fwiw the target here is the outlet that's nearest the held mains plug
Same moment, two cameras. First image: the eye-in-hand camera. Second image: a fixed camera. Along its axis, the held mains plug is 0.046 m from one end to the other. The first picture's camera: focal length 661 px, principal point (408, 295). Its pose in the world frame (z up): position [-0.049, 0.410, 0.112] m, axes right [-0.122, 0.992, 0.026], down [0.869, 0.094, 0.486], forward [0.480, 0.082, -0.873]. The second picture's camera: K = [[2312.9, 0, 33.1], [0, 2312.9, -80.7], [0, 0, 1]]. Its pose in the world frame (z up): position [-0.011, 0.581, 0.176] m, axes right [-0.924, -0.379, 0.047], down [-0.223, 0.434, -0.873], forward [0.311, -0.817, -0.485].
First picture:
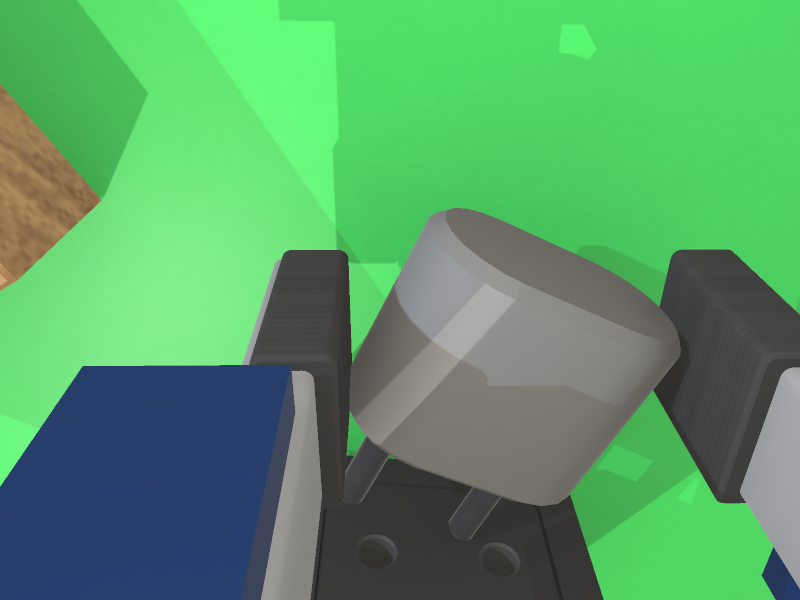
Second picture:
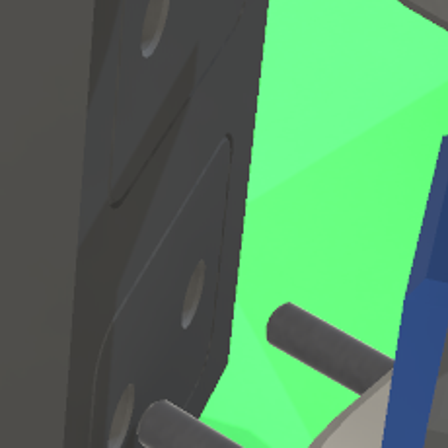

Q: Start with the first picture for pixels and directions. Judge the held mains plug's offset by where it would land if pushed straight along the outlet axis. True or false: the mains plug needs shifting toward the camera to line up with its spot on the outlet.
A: True

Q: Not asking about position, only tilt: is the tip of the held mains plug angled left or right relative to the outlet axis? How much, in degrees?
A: Left, 18 degrees

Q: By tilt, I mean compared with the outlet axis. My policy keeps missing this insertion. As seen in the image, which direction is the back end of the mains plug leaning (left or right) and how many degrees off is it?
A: Right, 18 degrees

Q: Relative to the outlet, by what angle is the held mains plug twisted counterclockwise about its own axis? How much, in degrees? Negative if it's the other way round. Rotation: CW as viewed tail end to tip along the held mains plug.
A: 0

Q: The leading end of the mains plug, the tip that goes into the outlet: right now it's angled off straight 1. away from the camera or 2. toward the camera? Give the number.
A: 2

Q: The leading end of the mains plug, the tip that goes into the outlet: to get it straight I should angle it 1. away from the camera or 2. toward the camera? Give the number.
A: 1

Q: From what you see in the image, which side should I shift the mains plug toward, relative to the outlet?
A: The right

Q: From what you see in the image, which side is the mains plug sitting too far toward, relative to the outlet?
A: The left
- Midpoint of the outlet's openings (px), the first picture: (438, 555)
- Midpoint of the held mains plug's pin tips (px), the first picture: (405, 513)
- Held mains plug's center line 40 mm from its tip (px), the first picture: (538, 309)
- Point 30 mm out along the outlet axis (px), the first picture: (471, 399)
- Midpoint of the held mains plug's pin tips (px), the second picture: (214, 368)
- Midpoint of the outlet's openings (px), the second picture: (158, 354)
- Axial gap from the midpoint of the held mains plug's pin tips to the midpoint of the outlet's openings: 0.38 cm
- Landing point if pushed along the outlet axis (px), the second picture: (175, 356)
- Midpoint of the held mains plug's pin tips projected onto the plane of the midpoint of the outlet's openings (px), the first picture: (402, 530)

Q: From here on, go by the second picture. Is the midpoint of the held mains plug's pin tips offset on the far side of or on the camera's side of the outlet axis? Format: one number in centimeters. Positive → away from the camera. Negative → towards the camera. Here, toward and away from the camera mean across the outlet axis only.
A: 0.70

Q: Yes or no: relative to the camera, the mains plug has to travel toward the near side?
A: Yes
